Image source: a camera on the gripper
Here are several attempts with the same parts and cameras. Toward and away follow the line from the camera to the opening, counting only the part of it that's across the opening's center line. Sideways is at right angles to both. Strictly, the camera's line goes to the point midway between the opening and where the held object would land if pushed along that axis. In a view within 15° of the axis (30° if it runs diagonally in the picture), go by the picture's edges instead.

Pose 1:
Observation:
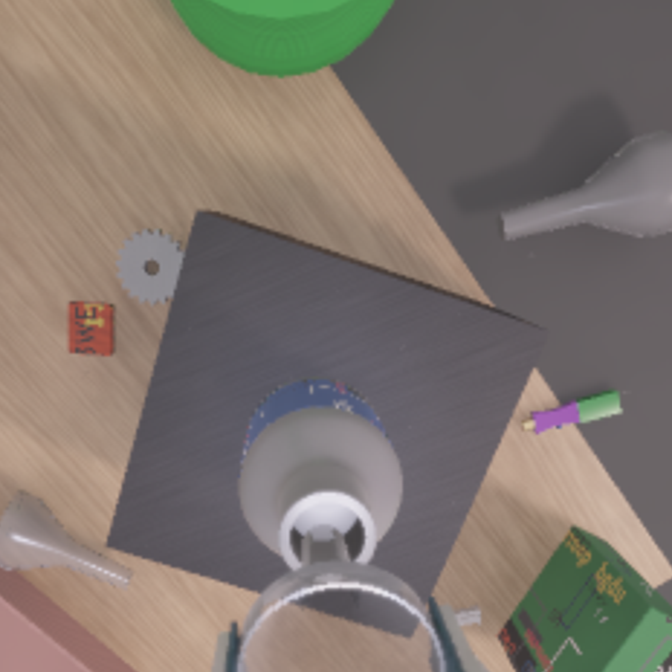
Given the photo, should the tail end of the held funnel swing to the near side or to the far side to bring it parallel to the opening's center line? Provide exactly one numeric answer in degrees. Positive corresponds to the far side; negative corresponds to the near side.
0.1
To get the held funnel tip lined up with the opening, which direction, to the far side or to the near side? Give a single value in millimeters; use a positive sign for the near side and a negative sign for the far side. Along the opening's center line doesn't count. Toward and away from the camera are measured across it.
1
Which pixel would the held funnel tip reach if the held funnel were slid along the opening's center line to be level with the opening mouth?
[323, 543]
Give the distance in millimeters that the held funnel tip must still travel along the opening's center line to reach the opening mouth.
0 mm

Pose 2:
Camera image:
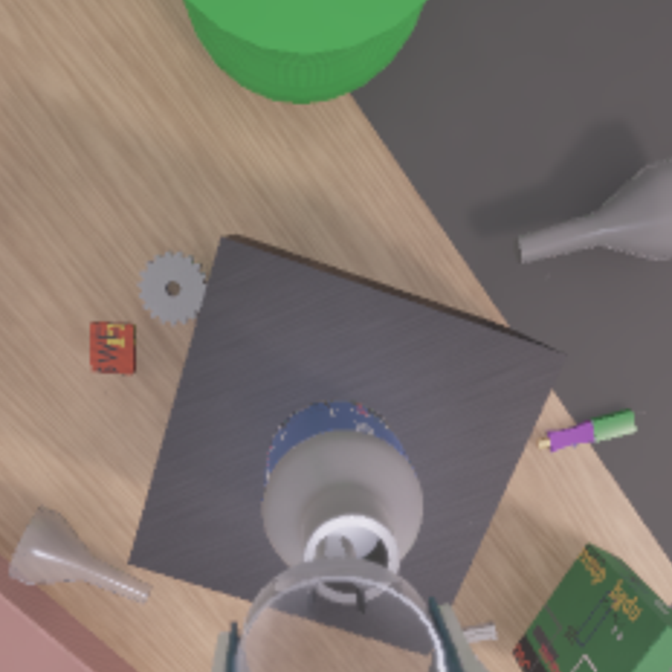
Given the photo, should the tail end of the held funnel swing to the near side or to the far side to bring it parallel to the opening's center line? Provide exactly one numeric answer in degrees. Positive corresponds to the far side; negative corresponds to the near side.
3.1
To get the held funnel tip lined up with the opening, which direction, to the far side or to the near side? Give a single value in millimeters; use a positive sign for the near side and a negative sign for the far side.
-4
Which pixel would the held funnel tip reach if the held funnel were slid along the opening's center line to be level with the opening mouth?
[334, 549]
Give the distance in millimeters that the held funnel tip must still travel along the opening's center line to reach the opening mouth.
3 mm

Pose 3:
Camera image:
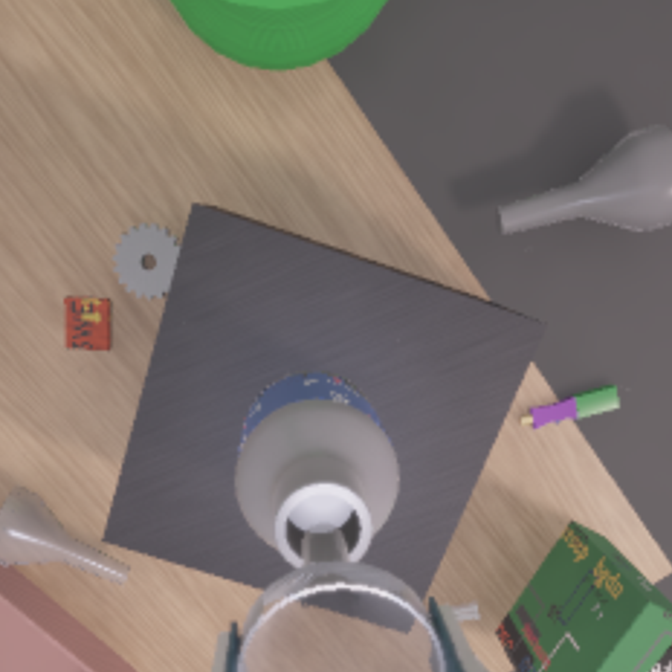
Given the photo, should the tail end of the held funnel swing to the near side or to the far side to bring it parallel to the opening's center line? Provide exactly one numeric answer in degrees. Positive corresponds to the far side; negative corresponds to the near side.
-0.4
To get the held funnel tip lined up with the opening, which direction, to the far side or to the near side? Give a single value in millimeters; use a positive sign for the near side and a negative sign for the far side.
3
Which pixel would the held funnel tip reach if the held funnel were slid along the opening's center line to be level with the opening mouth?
[323, 541]
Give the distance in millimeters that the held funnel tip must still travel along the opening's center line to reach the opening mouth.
0 mm

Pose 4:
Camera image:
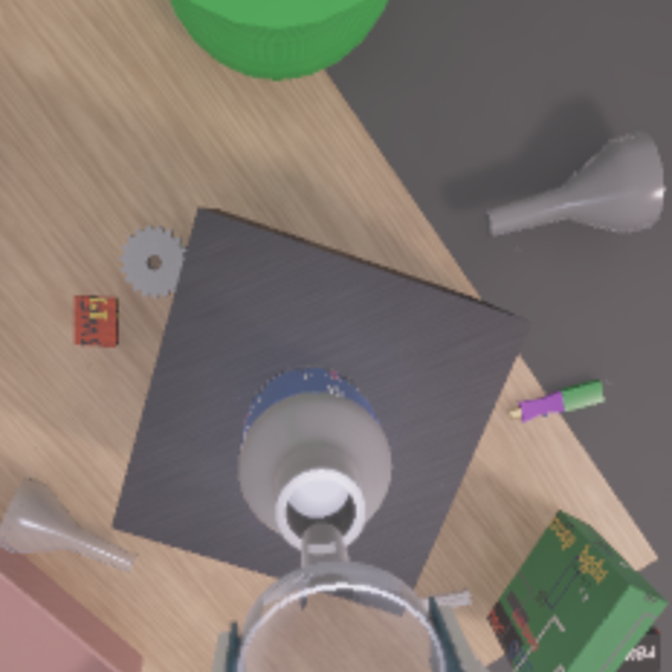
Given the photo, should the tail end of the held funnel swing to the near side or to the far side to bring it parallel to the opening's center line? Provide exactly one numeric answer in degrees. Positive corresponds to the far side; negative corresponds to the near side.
-0.2
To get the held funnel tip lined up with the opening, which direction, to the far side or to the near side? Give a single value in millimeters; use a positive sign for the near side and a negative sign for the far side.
2
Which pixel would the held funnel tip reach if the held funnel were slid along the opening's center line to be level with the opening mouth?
[318, 518]
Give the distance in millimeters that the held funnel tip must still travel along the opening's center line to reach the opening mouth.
18 mm

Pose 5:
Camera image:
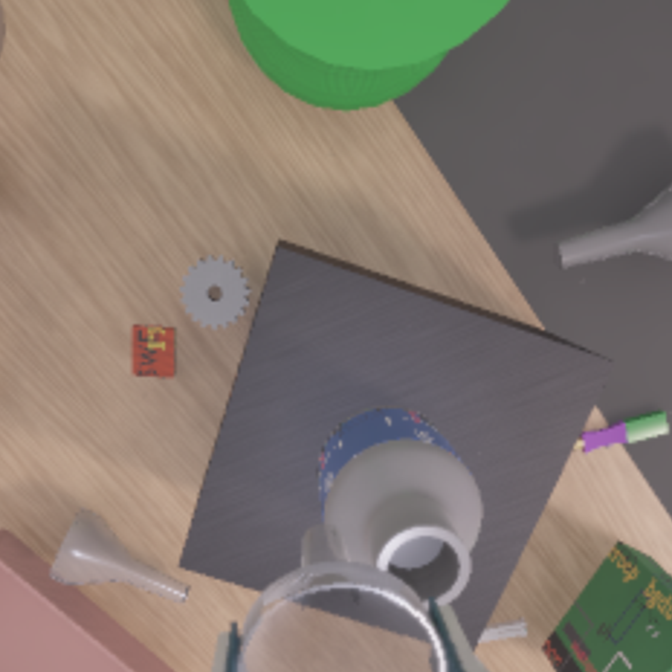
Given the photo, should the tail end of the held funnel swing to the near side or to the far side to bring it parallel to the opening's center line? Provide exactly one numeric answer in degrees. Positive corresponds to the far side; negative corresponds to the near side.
0.0
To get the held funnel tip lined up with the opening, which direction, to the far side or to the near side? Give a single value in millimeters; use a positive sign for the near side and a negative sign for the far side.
-18
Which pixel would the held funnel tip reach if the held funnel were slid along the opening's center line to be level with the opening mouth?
[321, 531]
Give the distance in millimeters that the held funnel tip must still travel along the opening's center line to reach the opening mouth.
7 mm

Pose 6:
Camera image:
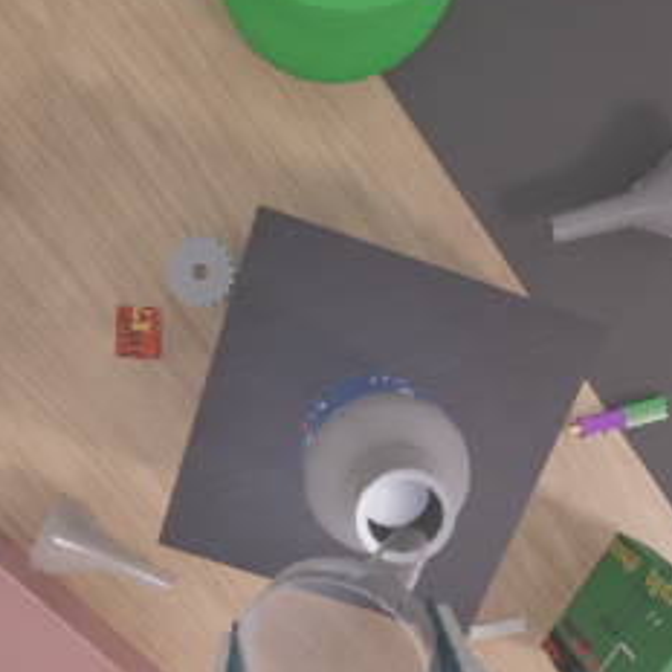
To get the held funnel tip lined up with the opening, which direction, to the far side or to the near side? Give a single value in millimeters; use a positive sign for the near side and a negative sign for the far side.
6
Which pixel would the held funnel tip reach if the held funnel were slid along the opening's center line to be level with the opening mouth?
[406, 540]
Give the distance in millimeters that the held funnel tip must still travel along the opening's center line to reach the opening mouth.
4 mm

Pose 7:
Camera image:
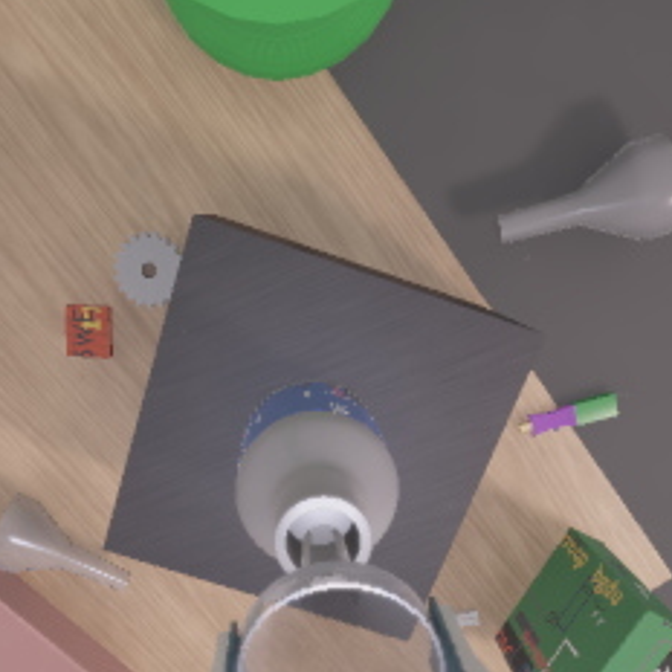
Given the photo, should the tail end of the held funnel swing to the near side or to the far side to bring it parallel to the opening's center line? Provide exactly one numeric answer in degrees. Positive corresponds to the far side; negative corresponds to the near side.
0.0
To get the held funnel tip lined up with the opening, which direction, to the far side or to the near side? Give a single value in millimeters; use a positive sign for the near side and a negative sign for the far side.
0
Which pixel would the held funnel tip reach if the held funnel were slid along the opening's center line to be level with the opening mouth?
[323, 542]
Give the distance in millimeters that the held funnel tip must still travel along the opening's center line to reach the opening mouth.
0 mm

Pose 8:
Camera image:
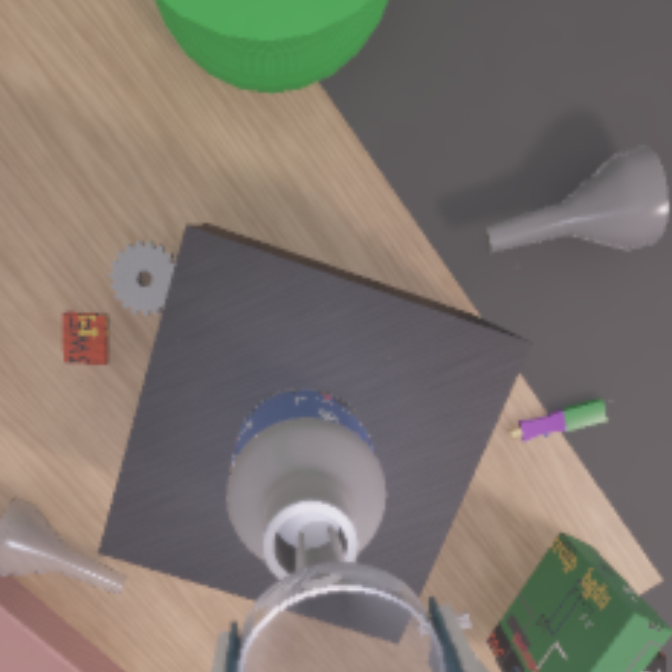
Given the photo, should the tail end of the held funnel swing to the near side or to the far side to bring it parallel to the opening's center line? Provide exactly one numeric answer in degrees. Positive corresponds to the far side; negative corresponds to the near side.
-1.6
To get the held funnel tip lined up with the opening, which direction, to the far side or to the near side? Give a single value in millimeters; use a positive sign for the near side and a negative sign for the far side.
-4
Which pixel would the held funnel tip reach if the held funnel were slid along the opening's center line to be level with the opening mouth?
[316, 533]
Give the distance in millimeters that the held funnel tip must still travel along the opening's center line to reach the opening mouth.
4 mm
